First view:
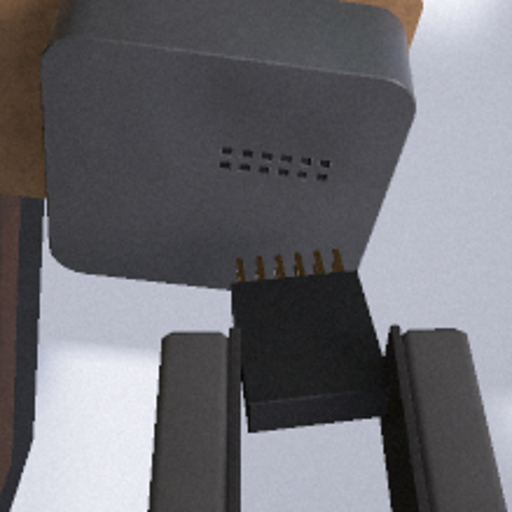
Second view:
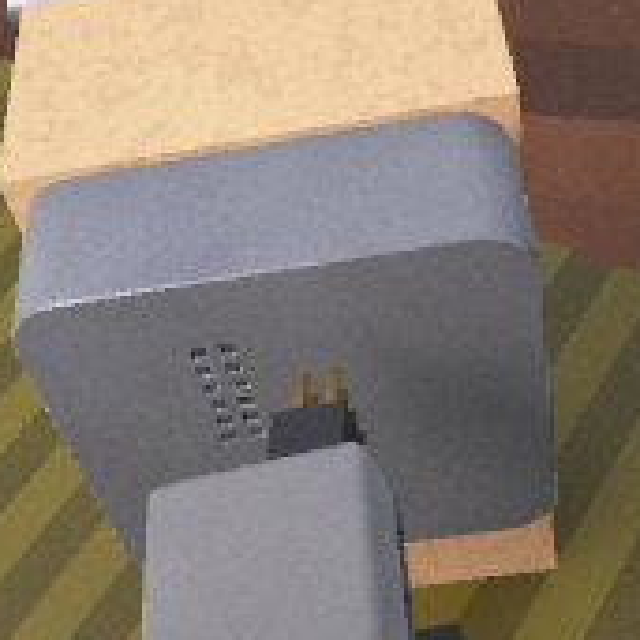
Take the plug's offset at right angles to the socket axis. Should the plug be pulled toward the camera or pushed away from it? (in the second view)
pushed
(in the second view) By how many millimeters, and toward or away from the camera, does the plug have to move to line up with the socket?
6.9 mm away from the camera.
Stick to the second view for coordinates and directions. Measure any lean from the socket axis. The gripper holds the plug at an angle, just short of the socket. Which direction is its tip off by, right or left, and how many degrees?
Right, 7 degrees
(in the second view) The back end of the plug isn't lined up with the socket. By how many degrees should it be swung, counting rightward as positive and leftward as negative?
+7°
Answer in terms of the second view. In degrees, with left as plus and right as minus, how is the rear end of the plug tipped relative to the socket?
+7°
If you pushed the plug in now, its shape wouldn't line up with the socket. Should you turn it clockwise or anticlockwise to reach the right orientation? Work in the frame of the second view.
Turn it clockwise.
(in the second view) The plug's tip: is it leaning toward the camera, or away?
away
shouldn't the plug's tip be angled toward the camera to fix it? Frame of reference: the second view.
yes
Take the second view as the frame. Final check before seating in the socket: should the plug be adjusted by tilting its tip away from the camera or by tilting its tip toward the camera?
It should be adjusted by tilting its tip 8° toward the camera.
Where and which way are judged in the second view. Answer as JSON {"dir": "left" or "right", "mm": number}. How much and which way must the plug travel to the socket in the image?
{"dir": "left", "mm": 13.1}
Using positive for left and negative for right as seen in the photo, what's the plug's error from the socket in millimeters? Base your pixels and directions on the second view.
-13.1 mm
